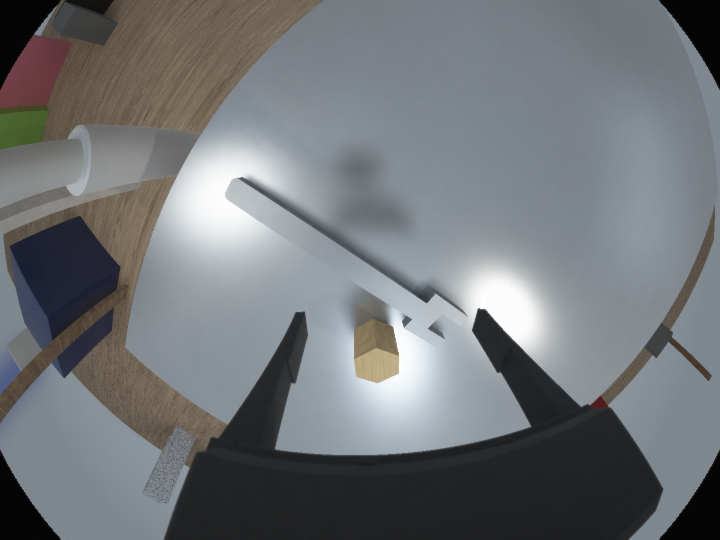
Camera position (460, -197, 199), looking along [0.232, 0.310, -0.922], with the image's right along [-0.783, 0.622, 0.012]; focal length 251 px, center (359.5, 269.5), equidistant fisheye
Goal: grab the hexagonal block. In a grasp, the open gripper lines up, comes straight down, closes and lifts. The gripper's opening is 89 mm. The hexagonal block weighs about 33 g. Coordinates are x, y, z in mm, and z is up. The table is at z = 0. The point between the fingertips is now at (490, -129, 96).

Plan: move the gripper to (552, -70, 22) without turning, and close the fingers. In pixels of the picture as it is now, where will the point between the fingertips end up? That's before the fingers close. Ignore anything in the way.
(364, 351)

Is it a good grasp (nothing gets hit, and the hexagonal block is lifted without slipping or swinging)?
Yes

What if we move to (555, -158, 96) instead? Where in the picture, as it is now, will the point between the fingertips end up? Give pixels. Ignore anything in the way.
(267, 347)

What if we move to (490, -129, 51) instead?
(385, 284)

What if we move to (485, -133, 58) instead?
(389, 279)
